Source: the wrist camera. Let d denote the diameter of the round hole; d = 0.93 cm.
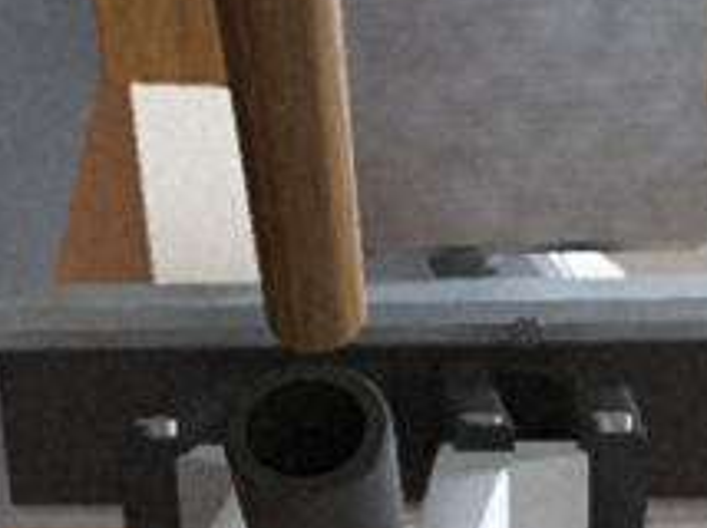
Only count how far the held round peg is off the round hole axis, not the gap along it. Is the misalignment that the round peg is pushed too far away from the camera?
Yes
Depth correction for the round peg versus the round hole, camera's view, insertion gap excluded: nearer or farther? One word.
nearer
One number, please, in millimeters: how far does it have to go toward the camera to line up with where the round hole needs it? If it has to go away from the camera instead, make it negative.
+1.8 mm
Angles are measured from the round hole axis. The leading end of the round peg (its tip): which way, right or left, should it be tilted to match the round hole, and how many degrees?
Right, 2.1°
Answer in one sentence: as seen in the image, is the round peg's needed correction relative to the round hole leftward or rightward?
Its needed correction is leftward.
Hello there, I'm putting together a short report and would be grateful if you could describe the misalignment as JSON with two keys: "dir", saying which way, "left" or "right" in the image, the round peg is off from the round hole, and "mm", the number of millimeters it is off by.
{"dir": "right", "mm": 2.2}
